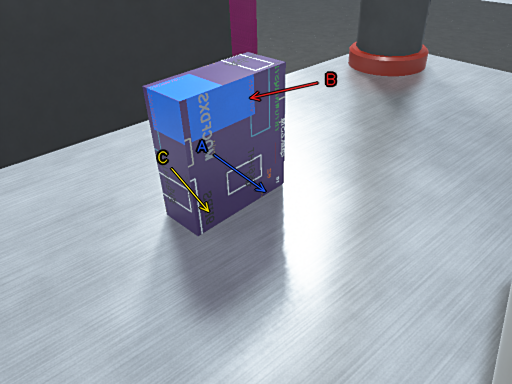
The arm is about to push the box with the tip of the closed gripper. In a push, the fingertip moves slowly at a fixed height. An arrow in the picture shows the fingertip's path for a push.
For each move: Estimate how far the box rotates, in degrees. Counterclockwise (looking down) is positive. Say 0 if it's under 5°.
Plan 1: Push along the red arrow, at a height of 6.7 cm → 0
